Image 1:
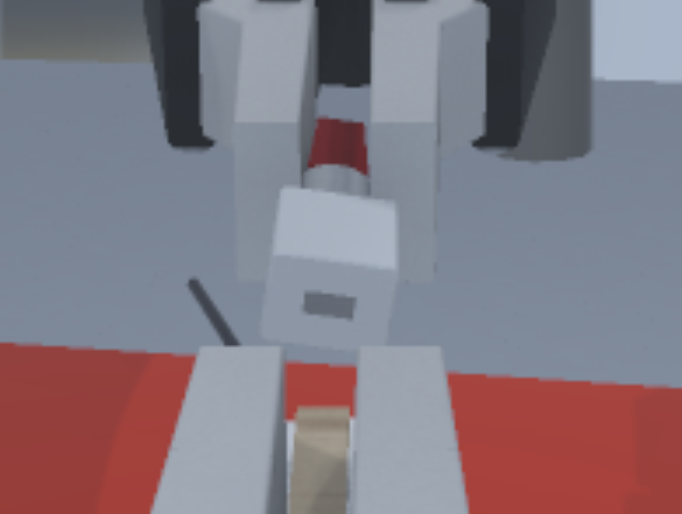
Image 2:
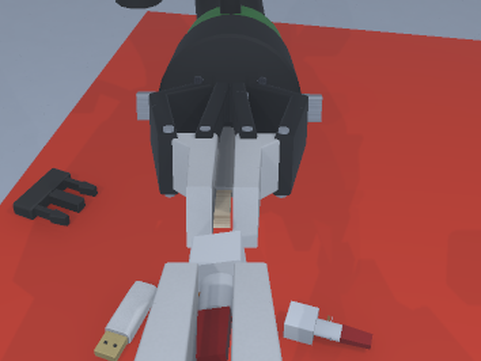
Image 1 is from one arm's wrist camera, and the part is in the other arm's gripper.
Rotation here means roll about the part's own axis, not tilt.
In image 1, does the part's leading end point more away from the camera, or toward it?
toward
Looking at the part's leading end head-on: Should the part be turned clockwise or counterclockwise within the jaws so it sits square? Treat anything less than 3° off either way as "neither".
counterclockwise
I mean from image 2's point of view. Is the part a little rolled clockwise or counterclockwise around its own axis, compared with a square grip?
counterclockwise
